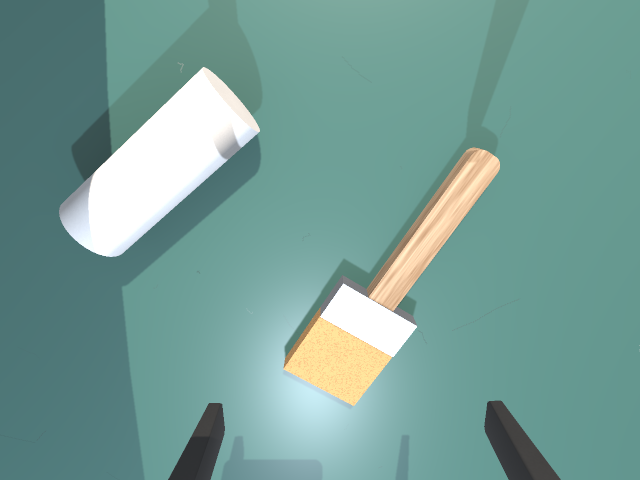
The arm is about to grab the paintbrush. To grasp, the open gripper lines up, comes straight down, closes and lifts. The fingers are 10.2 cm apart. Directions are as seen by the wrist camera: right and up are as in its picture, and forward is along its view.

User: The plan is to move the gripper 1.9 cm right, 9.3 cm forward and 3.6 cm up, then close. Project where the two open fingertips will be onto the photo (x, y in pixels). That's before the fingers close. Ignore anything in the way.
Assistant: (290, 294) and (456, 292)

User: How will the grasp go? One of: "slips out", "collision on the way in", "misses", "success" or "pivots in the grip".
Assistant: success
